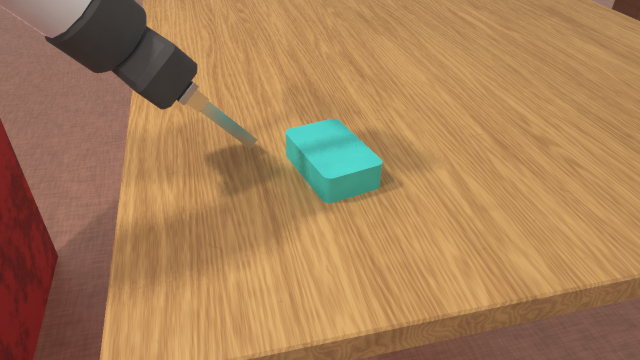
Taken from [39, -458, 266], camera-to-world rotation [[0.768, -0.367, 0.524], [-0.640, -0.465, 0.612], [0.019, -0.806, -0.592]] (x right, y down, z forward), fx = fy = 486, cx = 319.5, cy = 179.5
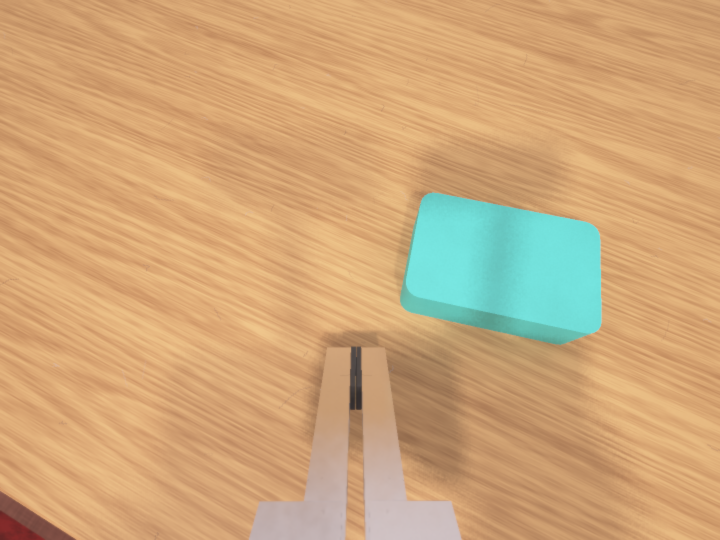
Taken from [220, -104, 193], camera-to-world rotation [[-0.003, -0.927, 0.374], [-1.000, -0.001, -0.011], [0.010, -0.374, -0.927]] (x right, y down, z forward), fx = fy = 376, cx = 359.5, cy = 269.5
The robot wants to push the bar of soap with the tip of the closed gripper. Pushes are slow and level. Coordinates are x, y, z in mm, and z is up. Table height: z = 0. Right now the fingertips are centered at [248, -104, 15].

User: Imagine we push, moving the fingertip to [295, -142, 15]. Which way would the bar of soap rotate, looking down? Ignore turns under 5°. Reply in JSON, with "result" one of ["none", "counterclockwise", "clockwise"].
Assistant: {"result": "clockwise"}

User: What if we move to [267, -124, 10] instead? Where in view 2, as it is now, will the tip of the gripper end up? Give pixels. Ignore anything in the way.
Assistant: [395, 320]

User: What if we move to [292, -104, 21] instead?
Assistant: [356, 264]

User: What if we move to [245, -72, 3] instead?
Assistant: [290, 366]
